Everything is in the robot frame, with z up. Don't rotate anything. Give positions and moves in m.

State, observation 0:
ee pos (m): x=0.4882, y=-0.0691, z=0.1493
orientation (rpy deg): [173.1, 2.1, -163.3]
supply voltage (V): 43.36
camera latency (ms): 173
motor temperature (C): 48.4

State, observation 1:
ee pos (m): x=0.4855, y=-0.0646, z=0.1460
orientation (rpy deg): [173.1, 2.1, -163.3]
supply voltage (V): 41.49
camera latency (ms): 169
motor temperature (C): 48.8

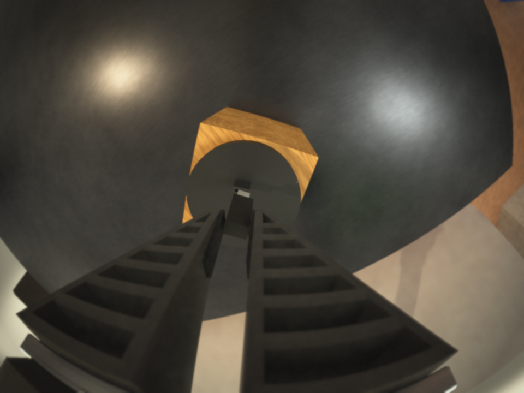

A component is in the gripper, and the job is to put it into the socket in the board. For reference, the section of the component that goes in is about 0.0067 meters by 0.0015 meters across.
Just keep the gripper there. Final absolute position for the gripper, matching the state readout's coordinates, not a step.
x=0.4855, y=-0.0646, z=0.1460
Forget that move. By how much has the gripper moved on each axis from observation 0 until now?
x=-0.0027, y=0.0045, z=-0.0033
